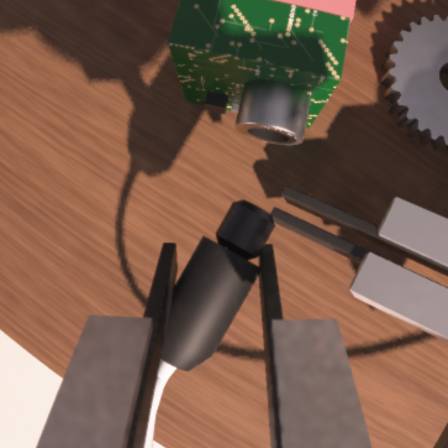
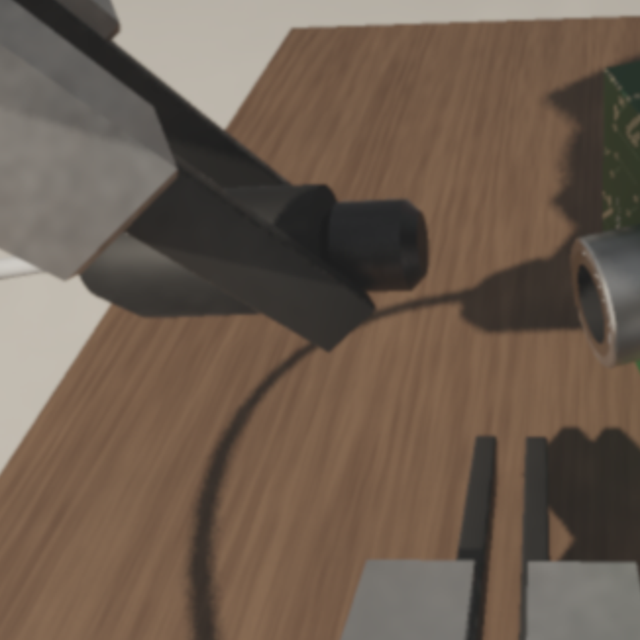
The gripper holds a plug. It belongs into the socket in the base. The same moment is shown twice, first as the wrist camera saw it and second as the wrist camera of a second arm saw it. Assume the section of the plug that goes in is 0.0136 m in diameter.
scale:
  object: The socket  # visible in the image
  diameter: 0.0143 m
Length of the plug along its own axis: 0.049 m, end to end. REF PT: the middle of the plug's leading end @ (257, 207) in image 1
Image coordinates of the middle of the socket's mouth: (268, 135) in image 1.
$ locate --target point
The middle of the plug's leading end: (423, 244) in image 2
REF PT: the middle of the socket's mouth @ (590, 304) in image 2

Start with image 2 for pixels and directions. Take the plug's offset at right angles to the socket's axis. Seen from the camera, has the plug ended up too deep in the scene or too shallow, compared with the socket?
Too shallow
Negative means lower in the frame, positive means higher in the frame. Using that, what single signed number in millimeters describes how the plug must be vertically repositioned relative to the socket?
-15 mm
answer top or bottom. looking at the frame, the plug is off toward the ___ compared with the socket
top
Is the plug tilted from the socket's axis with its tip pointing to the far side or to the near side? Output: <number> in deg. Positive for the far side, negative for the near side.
-12
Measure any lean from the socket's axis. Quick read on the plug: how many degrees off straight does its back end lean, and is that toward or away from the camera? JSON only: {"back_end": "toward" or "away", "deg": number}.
{"back_end": "away", "deg": 12}
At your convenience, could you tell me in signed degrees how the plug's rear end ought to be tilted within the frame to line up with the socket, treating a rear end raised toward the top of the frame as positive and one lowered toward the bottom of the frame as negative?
-11°
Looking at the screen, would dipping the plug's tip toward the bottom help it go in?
No
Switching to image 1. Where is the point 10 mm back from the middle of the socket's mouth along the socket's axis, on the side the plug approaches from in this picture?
(262, 164)
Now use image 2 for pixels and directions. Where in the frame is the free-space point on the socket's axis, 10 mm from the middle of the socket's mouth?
(535, 318)
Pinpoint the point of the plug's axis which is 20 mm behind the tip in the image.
(289, 249)
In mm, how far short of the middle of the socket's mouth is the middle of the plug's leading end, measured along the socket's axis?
26 mm
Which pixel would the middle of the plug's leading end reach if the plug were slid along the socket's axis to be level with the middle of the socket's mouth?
(592, 205)
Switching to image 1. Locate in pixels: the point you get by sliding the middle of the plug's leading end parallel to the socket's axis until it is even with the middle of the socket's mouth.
(276, 118)
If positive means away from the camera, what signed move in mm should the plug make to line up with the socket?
+21 mm
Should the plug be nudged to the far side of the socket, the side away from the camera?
Yes
